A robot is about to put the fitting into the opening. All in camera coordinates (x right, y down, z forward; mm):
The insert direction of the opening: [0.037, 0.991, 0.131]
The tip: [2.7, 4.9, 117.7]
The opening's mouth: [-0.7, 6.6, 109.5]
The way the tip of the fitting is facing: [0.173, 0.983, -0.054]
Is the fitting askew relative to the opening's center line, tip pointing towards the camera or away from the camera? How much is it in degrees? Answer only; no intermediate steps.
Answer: towards, 11 deg
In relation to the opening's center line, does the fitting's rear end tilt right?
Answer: no
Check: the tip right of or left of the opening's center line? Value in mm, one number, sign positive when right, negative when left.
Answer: 3.4
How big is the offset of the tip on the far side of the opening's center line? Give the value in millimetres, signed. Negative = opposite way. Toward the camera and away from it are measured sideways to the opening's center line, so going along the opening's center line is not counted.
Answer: 8.4
